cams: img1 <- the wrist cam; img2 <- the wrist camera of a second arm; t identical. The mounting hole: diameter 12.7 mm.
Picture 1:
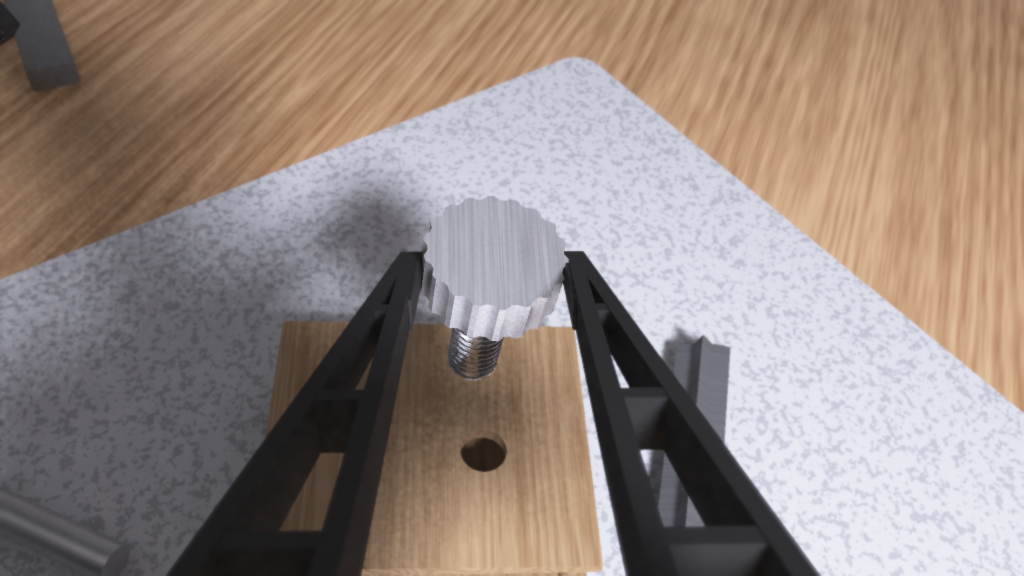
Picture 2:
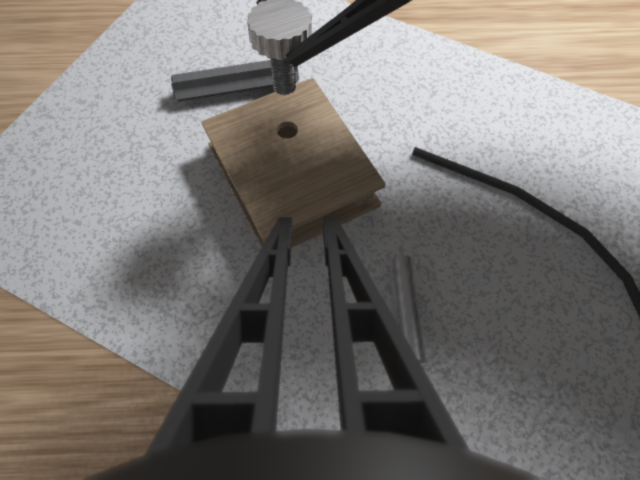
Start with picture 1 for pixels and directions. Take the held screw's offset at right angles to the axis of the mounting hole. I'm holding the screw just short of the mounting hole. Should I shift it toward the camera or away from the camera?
I should shift it toward the camera.

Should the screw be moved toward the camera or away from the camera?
toward the camera

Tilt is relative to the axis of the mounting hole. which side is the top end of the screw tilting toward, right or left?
right

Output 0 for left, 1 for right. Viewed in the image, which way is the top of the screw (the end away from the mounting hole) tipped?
1

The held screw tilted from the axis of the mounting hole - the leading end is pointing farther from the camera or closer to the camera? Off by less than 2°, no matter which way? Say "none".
none

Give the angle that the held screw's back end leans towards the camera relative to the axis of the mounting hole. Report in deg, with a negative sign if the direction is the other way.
1.1
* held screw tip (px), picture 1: [472, 359]
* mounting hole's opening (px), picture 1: [483, 450]
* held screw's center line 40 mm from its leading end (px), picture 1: [496, 251]
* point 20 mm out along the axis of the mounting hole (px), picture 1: [489, 413]
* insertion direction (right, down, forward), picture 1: [-0.10, 0.62, 0.77]
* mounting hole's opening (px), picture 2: [287, 129]
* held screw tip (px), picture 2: [284, 87]
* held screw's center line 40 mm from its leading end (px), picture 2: [279, 19]
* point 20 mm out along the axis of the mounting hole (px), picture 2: [285, 106]
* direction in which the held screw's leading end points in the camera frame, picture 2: [0.00, 0.50, 0.87]
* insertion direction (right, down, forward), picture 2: [0.00, 0.45, 0.89]
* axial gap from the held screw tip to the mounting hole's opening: 41 mm
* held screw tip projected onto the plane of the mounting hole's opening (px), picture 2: [288, 138]
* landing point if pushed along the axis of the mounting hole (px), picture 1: [462, 444]

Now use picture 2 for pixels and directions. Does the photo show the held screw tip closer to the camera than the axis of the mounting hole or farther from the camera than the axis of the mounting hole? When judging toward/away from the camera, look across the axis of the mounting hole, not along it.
closer

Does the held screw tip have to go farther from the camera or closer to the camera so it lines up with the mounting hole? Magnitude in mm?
farther, 6 mm

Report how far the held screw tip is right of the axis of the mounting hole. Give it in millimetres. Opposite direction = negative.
1
